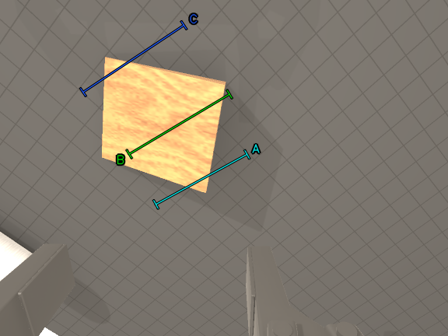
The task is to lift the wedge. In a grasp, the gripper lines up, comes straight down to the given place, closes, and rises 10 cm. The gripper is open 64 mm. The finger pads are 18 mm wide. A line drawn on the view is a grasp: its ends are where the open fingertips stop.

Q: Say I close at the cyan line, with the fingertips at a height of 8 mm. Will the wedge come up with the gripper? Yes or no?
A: No
